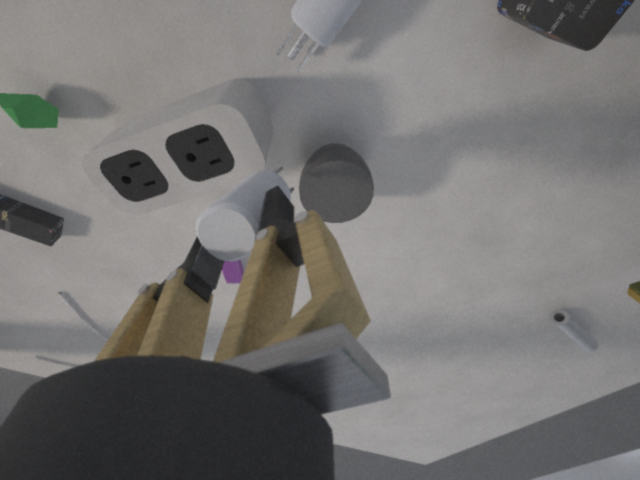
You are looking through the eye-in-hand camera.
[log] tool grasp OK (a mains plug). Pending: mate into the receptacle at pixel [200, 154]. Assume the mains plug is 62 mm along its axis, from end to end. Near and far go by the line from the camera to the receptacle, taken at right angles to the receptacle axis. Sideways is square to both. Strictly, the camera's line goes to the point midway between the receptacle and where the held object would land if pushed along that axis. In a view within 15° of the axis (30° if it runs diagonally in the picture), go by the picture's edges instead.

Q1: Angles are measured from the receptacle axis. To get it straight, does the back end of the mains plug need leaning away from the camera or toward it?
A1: Away from the camera

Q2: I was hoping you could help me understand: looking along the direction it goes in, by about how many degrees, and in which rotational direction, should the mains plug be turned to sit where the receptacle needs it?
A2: 10.4° clockwise

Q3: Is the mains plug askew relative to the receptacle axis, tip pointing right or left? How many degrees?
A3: right, 15.7 degrees

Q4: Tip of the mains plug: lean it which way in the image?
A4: Left

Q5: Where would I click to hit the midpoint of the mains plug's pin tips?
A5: [276, 183]

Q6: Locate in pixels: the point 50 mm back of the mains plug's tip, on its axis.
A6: [239, 221]

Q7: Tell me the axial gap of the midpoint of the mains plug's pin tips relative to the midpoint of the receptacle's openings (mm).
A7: 3 mm

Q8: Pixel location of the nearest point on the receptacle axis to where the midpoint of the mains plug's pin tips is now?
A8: [198, 157]

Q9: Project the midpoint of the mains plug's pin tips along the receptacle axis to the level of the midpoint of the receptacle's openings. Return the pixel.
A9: [276, 180]

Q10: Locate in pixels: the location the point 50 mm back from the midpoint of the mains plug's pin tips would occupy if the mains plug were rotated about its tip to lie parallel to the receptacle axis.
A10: [264, 244]
